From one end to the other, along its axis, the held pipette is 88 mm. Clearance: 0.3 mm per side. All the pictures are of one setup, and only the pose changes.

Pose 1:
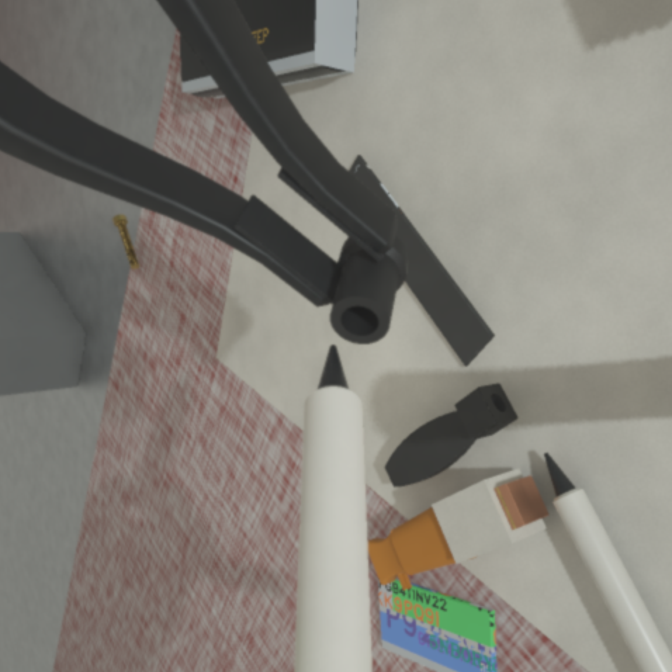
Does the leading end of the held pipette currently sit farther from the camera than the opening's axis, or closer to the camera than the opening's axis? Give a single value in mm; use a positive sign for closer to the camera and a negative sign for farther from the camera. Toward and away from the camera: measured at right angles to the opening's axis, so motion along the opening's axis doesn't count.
-2.4
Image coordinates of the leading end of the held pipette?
x=333, y=347
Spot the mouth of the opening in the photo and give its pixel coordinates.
x=359, y=321
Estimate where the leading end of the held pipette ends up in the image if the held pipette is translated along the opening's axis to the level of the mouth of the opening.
x=339, y=325
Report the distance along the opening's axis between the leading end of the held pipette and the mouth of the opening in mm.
7.1 mm

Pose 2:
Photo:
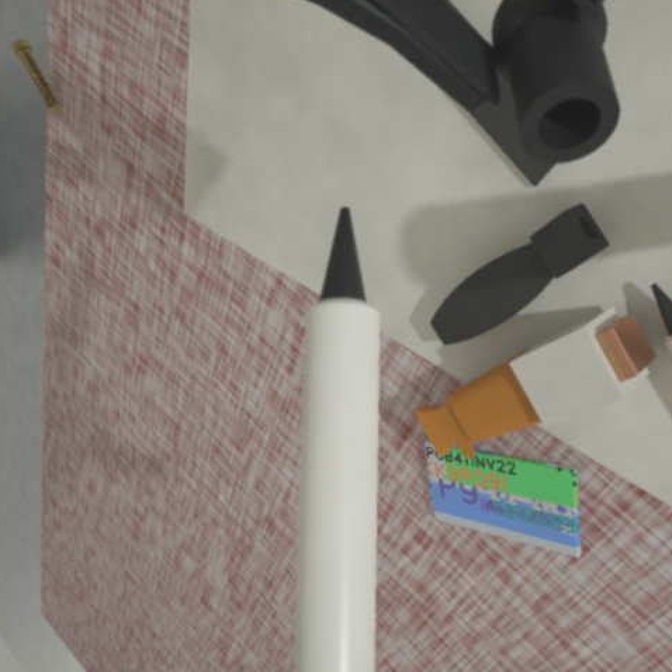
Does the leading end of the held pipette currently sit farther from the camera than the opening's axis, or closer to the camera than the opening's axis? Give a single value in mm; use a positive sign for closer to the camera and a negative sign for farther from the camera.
-7.8
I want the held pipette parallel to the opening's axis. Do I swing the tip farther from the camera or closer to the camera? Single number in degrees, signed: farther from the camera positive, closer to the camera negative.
20
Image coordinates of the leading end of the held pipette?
x=344, y=208
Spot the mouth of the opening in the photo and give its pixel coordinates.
x=569, y=124
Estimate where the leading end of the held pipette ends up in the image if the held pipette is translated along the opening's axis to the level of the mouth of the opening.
x=344, y=206
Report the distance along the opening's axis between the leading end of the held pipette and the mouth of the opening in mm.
0.4 mm

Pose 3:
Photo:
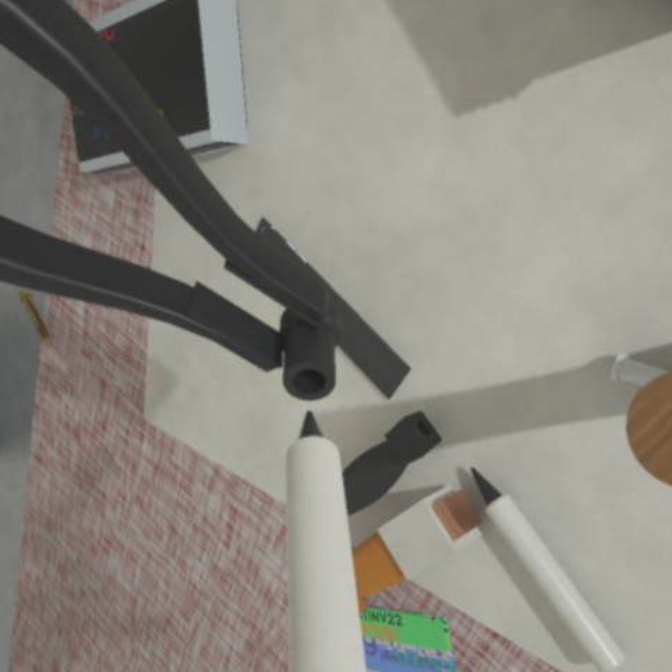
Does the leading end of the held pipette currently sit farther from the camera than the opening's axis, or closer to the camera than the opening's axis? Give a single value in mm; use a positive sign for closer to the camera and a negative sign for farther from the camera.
3.6
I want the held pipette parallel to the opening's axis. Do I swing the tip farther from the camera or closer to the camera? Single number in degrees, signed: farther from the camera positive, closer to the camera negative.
-11
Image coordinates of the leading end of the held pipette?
x=309, y=413
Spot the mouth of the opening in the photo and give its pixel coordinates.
x=309, y=381
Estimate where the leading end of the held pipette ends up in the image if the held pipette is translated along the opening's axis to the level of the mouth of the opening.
x=309, y=370
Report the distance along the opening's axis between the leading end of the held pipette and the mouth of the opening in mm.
14.3 mm

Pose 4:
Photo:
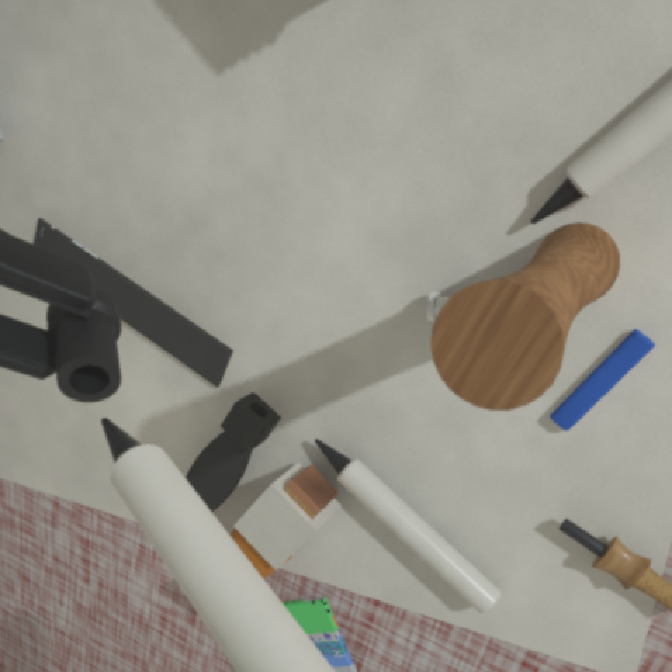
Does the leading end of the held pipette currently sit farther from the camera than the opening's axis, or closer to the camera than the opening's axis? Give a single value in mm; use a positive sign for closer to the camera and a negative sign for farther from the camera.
-0.9
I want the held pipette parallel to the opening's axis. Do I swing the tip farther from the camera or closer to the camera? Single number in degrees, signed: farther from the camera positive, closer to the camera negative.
-6
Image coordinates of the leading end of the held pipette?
x=104, y=420
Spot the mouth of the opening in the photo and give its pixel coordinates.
x=89, y=380
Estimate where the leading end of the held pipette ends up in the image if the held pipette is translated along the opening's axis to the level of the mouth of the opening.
x=100, y=382
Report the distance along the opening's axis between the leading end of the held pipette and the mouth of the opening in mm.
11.5 mm
